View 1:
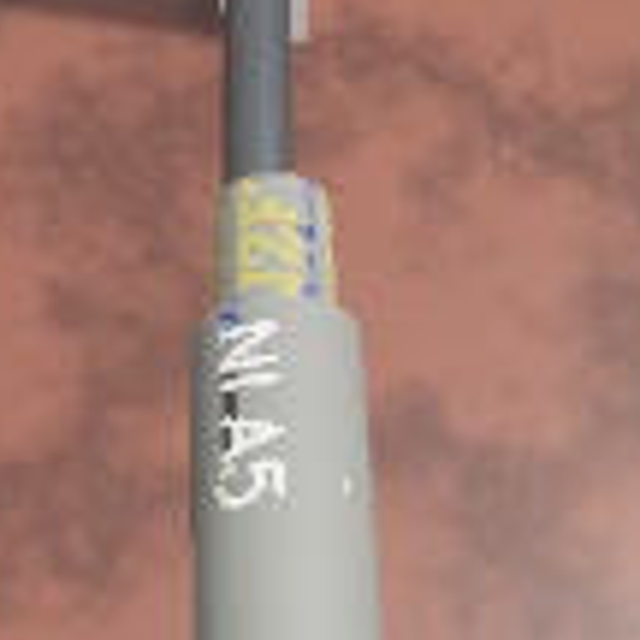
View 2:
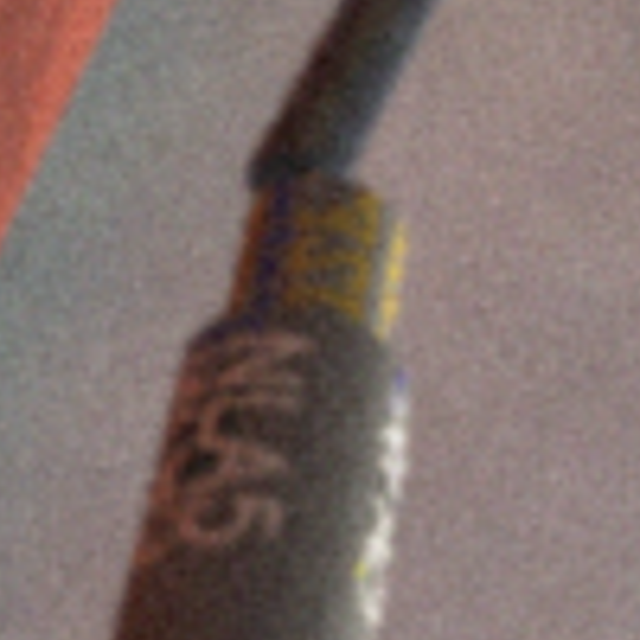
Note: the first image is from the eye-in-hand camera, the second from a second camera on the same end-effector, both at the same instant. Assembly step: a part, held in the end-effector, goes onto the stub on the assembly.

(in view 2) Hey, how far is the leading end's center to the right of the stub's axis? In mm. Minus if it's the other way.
3.6
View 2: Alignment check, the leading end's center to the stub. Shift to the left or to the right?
Left
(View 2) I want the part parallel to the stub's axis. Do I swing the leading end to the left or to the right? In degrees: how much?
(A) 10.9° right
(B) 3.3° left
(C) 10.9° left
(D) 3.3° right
A
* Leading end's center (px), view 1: (270, 208)
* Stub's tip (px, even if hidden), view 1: (257, 212)
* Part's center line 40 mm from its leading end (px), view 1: (285, 590)
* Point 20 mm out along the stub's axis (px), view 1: (258, 404)
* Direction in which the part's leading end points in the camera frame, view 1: [-0.02, -0.71, 0.71]
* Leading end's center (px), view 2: (324, 230)
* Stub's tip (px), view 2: (289, 190)
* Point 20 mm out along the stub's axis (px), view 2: (191, 371)
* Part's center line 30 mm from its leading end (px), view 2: (260, 555)
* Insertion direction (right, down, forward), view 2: [0.37, -0.47, 0.80]
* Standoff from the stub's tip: 1.2 mm
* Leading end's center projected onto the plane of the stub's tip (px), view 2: (329, 220)
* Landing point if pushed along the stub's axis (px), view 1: (270, 197)
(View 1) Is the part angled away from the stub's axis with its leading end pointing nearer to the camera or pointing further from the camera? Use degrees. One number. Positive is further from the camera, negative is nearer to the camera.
10.8
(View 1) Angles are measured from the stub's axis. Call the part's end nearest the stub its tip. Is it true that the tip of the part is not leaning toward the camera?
Yes
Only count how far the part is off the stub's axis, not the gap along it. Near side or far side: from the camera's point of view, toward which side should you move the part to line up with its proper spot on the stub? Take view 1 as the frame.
Far side
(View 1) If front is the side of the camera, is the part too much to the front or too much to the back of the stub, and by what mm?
Too much to the front, 3.4 mm.
